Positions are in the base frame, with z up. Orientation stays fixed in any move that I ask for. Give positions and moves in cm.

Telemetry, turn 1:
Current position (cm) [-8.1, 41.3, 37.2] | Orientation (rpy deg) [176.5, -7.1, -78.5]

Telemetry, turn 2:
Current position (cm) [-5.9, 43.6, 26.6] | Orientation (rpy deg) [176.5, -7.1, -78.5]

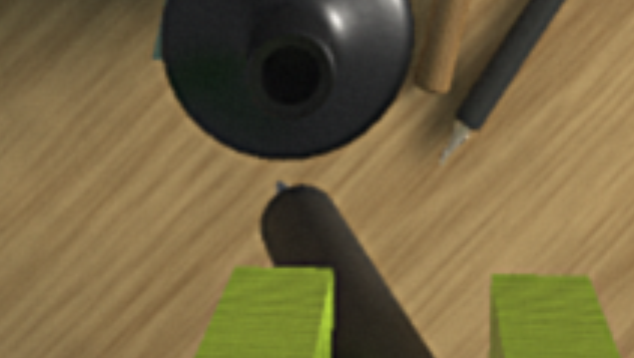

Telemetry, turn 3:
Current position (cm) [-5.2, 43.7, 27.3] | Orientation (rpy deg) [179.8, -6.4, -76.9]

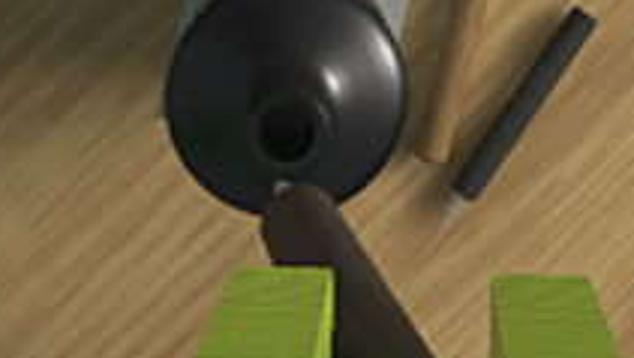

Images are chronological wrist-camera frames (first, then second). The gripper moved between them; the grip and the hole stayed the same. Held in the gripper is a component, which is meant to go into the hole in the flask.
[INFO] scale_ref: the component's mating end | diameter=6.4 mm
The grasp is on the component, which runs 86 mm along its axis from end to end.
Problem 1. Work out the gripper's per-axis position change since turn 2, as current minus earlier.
[0.7, 0.1, 0.7]
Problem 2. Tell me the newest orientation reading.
[179.8, -6.4, -76.9]
